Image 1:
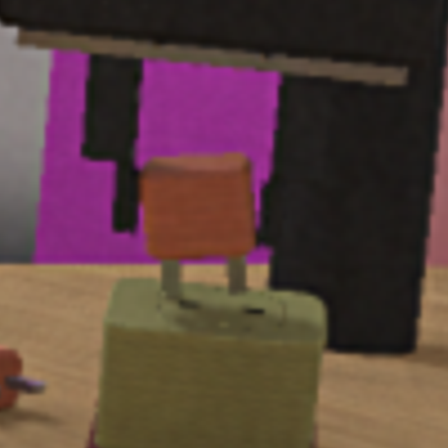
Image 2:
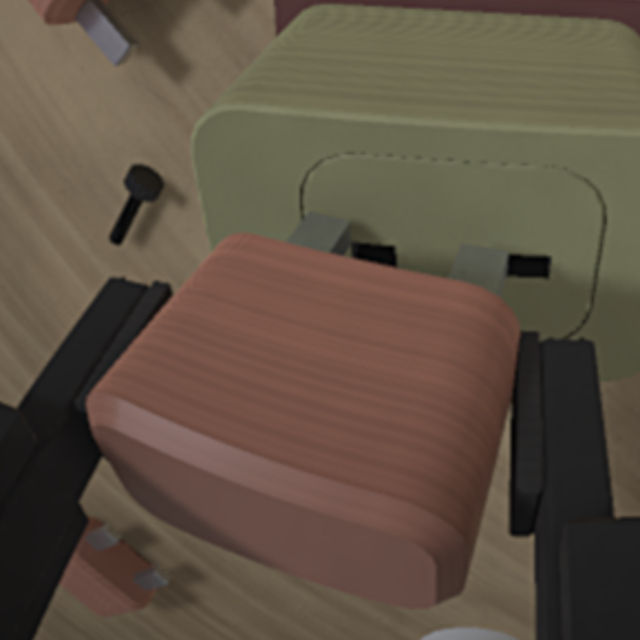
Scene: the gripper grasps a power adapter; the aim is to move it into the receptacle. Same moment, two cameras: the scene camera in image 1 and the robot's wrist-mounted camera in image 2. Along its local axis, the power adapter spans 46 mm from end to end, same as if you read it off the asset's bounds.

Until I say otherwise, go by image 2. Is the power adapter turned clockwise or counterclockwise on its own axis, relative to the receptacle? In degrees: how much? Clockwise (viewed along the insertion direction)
Clockwise, 1°
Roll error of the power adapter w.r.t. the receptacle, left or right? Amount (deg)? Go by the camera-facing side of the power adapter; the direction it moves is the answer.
Right, 1°
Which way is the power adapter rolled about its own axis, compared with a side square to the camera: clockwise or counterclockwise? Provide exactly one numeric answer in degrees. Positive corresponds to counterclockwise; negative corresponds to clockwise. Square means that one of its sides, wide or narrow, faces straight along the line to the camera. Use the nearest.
+21
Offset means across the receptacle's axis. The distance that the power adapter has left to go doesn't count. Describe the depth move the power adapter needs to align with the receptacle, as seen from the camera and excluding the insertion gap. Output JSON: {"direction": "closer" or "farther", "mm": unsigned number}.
{"direction": "farther", "mm": 4.0}
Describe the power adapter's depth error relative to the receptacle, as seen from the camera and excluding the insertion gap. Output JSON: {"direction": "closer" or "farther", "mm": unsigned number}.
{"direction": "closer", "mm": 4.0}
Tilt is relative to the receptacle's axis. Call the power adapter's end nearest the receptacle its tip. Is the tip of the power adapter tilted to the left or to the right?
The tip is tilted to the right.
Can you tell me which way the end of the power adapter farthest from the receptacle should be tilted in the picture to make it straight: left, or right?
Right
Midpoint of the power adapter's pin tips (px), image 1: [205, 294]
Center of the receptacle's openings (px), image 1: [221, 307]
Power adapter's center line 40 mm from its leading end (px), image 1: [197, 180]
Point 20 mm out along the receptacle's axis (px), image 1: [227, 251]
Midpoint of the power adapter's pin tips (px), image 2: [405, 241]
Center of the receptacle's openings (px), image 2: [450, 261]
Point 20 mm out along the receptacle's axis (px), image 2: [435, 365]
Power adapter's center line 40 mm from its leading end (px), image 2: [282, 480]
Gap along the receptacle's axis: 2.3 mm
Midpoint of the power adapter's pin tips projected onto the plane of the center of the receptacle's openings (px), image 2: [408, 231]
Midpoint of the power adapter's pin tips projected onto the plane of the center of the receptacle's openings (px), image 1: [204, 300]
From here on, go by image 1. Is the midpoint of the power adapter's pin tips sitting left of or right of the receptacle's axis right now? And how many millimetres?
Left, 5.8 mm
